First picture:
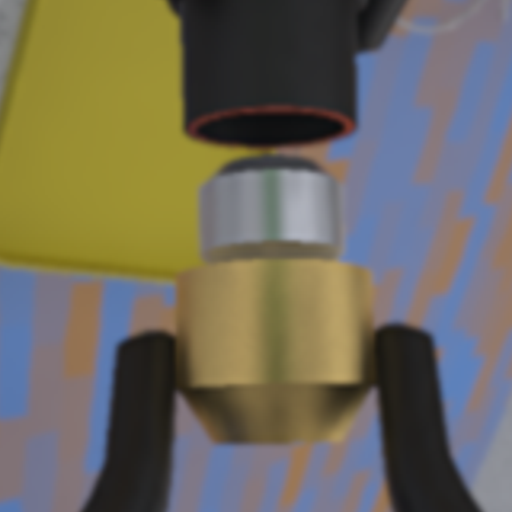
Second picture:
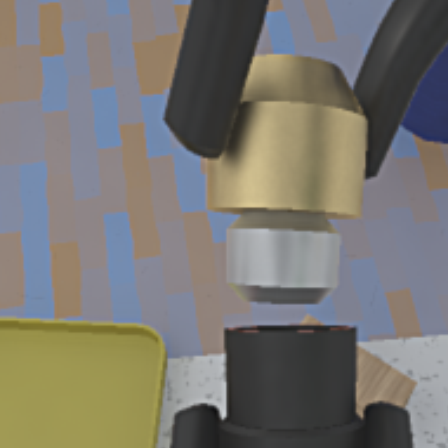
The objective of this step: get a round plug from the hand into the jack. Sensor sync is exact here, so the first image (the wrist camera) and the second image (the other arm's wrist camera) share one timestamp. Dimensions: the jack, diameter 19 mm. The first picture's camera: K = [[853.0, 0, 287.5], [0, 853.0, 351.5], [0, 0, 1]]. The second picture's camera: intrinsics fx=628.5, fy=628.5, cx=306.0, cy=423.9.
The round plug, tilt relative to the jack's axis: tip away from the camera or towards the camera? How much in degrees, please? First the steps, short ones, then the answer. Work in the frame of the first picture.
If it were straight, the round plug would be seen about 79° from end-on
It's seen about 74° from end-on
Its rear end leans 79 - 74 = 5° towards the camera, so its tip points away from the camera
Answer: away, 5°
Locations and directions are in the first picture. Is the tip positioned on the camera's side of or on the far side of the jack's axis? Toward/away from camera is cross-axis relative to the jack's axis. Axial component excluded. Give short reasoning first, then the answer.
The first picture: tip at [270, 169], jack at [270, 130]
The second picture: tip at [281, 301], jack at [290, 327]
Let g be the gap along the axis, d the offset away from the first picture's camera, and s the offset to the right in the first picture
s ≈ -0.2 mm
In the first picture it looks 4.9 mm out along the axis: 0.97 g + 0.24 d = 4.9
In the second picture it looks -1.5 mm across the axis (right is positive): -0.65 d - 0.76 s = -1.5
Solving: g = 4.4 mm, d = 2.5 mm
Answer: far side
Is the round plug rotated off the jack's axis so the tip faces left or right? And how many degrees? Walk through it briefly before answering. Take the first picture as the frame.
Tip at [270, 169]
30 mm back along its center line: [276, 402]
If it were straight, that would be at [276, 401]
The difference has a component of 0.1 px left
At about 7.82 px/mm, that's 0.1 / 7.82 = 0.0 mm
Its rear end leans asin(0.0 / 30) = 0° that way
Answer: 0°
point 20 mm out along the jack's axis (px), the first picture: [275, 289]
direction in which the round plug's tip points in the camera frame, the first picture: [-0.03, -1.00, 0.07]
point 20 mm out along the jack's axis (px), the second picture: [288, 202]
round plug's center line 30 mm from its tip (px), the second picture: [288, 106]
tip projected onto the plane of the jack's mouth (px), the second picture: [281, 327]
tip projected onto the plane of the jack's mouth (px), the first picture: [269, 135]
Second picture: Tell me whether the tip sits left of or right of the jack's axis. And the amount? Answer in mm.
left, 1.5 mm
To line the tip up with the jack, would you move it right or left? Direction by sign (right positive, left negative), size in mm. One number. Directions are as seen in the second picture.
+1.5
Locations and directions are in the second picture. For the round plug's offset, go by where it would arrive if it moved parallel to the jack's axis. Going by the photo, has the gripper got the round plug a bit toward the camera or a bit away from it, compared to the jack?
A bit away from the camera, 2.1 mm.
